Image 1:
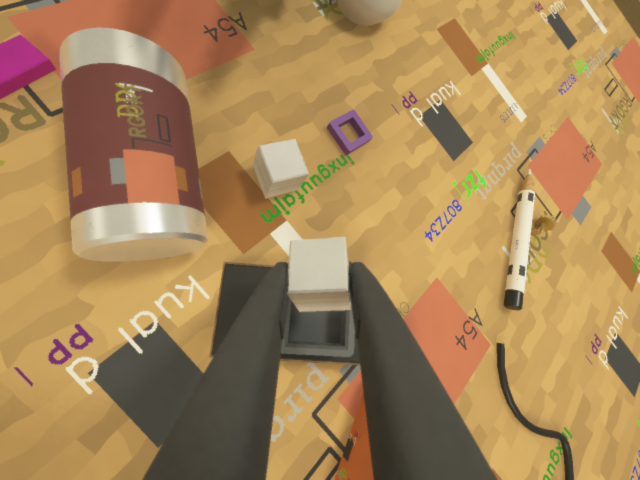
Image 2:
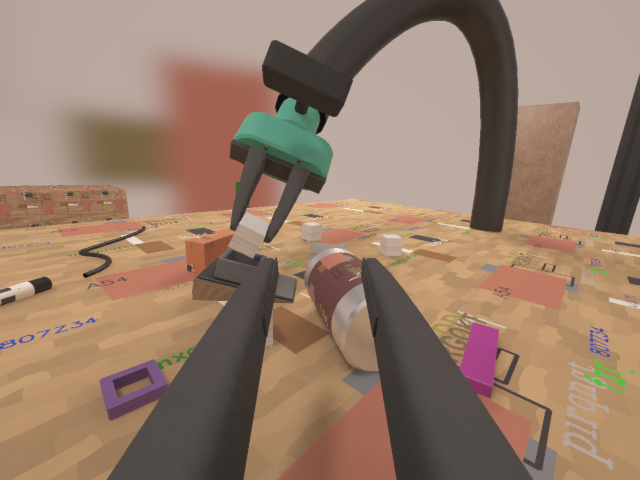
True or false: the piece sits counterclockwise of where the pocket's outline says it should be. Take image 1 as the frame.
True.

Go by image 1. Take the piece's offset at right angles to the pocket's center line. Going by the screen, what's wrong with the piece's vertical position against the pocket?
It's high

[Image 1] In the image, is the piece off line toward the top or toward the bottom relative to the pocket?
Toward the top

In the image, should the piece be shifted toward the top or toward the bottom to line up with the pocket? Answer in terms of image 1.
Toward the bottom

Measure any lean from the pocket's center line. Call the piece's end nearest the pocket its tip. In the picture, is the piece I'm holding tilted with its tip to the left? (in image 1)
No

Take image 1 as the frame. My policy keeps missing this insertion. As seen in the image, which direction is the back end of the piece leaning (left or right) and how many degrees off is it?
Left, 14 degrees

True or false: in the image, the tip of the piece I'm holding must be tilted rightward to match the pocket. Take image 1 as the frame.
False

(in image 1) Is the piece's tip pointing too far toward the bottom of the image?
Yes

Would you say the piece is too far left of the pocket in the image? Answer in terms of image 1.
No

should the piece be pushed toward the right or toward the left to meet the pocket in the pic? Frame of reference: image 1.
toward the left
